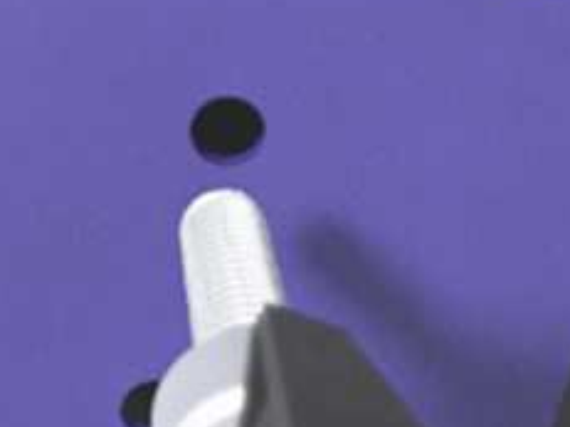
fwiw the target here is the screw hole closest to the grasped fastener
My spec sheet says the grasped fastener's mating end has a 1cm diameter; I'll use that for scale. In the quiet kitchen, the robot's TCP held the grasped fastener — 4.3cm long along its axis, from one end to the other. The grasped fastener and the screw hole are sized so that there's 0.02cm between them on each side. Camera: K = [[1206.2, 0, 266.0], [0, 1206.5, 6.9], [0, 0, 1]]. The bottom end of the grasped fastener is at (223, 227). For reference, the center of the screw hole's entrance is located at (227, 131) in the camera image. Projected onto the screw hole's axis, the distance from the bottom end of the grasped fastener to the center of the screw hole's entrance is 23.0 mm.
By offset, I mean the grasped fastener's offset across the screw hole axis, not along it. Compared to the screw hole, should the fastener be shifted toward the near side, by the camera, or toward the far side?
Toward the near side, 2.1 mm.
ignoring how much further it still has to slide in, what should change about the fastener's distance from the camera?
make it closer
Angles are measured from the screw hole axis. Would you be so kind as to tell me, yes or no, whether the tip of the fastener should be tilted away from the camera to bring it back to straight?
Yes
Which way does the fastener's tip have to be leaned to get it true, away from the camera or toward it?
Away
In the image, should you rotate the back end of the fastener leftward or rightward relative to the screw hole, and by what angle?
Leftward, 5°
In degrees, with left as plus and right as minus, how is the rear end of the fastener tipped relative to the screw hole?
-5°
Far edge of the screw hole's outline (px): (227, 166)
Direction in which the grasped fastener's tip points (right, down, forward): [-0.13, -0.34, 0.93]
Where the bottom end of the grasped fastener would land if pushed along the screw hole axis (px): (222, 145)
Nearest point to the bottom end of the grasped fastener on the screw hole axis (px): (228, 211)
